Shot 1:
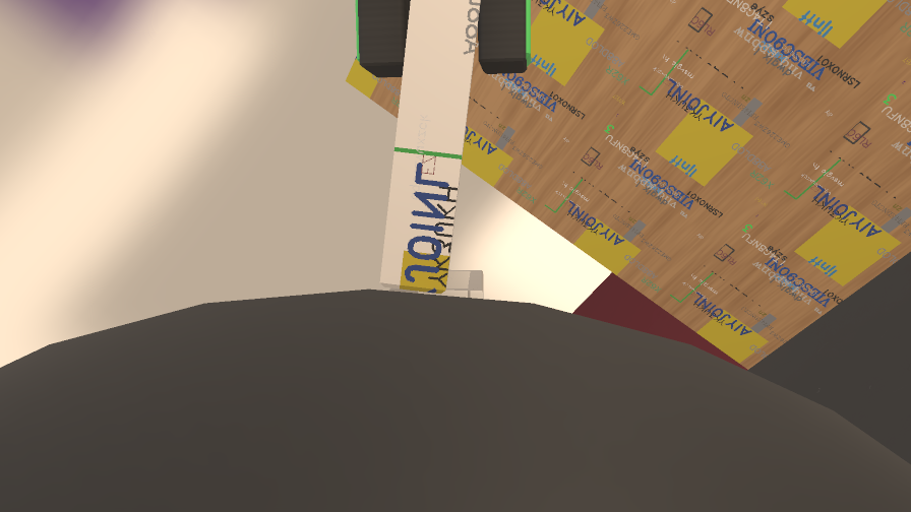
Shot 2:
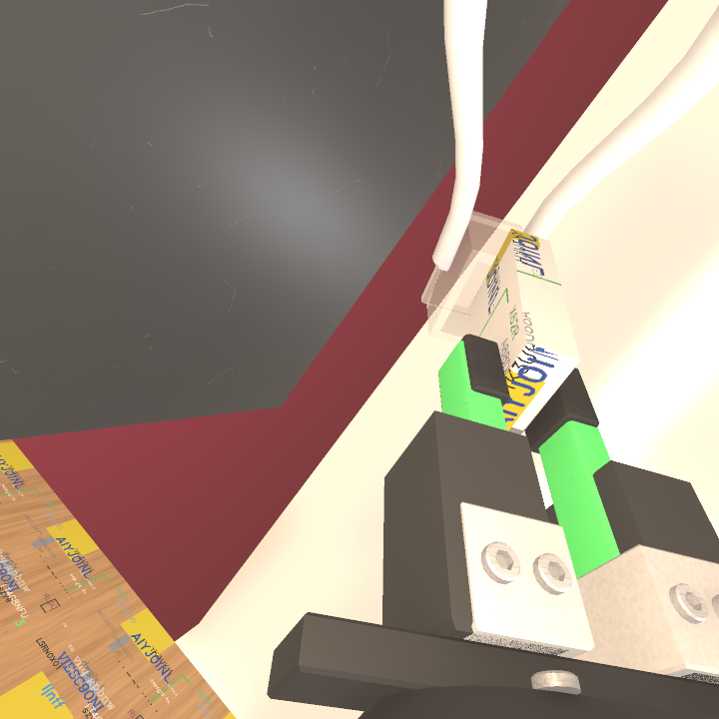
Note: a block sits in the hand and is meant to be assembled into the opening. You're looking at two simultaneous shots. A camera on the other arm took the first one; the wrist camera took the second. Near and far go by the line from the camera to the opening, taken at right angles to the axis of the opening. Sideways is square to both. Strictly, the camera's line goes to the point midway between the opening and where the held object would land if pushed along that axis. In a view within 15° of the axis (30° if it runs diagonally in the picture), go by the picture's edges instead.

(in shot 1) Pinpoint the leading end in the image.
(417, 280)
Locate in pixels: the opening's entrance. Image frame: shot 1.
(440, 278)
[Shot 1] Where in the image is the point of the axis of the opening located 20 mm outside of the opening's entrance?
(440, 183)
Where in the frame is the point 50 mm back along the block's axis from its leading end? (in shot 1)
(447, 12)
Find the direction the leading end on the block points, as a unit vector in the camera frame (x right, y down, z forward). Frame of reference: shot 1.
[-0.12, 0.99, 0.11]
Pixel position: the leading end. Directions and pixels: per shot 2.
(507, 274)
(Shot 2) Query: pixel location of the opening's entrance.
(475, 303)
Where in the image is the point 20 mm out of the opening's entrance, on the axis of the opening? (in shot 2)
(482, 345)
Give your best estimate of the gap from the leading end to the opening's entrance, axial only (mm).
1.5 mm
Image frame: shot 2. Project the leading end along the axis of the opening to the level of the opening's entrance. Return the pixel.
(506, 271)
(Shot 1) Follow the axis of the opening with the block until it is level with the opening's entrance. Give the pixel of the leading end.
(417, 287)
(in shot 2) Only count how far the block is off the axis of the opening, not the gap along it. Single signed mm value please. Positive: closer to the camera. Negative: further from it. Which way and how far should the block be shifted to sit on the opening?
-8.8
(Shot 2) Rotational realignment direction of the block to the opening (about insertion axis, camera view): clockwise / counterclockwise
clockwise
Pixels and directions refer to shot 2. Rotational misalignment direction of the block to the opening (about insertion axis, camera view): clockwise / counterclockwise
counterclockwise
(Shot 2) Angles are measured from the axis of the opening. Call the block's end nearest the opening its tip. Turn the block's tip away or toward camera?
toward
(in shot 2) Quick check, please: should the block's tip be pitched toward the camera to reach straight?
Yes
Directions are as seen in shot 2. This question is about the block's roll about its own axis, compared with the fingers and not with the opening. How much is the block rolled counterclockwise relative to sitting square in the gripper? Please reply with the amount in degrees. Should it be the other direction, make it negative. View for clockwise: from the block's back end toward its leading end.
6
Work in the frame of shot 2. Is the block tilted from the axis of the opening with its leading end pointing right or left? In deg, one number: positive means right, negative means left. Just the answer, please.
5
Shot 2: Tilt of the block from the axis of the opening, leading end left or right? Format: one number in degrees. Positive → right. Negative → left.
5
